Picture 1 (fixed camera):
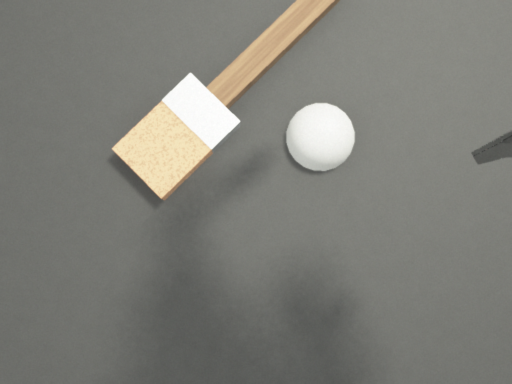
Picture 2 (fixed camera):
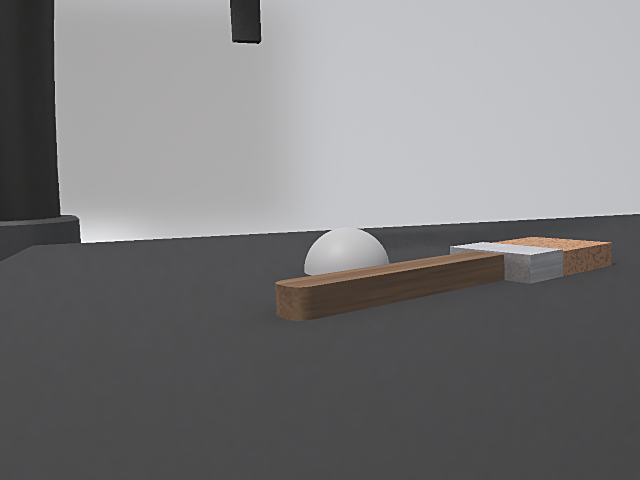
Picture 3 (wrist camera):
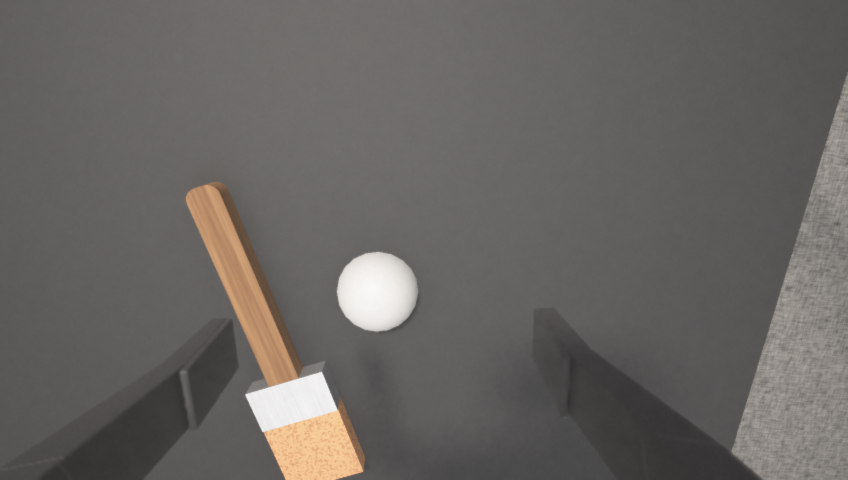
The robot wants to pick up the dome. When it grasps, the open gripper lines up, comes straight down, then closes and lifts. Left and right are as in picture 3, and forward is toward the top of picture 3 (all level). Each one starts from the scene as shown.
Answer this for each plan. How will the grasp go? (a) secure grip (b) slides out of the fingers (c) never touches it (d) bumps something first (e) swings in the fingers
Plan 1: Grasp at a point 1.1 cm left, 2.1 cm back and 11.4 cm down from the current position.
b
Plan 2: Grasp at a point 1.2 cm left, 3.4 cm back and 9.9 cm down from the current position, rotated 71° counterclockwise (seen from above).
c
